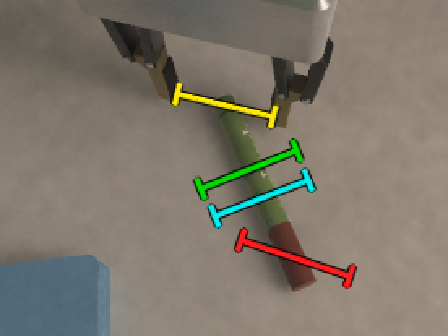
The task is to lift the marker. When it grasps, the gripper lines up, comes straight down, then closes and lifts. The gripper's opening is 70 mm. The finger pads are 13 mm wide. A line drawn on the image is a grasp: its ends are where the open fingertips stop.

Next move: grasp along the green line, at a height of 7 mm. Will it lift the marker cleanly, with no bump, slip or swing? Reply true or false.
true
